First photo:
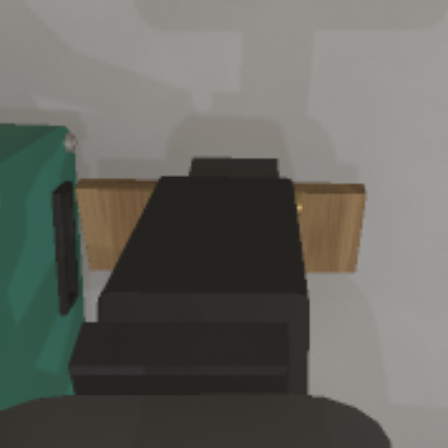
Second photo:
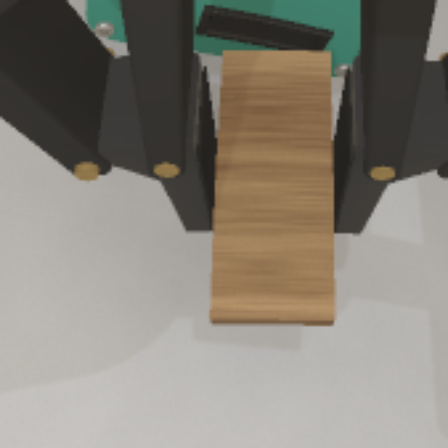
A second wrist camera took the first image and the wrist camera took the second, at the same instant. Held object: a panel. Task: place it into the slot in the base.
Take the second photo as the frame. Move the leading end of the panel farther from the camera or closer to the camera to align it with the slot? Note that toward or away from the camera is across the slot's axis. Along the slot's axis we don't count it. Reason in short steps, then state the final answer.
The second photo: tip at [276, 55], slot at [264, 34]
The first photo: tip at [84, 226], slot at [70, 248]
Let g be the gap along the axis, d the offset away from the second photo's camera, and s the offset to the right in the second photo
s ≈ 3.4 mm
In the second photo it looks 5.4 mm out along the axis: 0.77 g + 0.64 d - 0.01 s = 5.4
In the first photo it looks -5.9 mm across the axis (down is positive): -0.64 d - 0.77 s = -5.9
Solving: g = 2.8 mm, d = 5.1 mm
=> Closer
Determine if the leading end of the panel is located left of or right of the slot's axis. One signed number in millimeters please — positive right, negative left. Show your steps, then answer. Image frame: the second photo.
Tip at [276, 55], slot at [264, 34]
Gap along the axis ≈ 2.9 mm
Pushed straight in, it lands at [277, 47]
Its miss has a component of 13.3 px right
Scale that way ≈ 3.91 px/mm
Offset = 13.3 / 3.91 = 3.4 mm
=> 3.4
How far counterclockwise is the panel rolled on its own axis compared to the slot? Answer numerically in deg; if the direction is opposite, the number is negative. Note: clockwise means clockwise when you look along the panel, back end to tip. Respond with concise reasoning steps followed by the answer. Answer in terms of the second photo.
Across its tip, its midline runs from [223, 55] to [329, 56]
Matched to the slot, that would run from [225, 45] to [326, 65]
So it's rolled about 17° counterclockwise
=> 17
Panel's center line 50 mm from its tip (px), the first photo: [273, 228]
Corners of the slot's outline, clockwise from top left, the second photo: [212, 17], [320, 39], [312, 52], [206, 31]
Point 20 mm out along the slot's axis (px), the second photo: [261, 95]
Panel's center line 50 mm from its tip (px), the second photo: [273, 224]
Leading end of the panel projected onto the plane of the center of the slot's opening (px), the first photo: [73, 225]
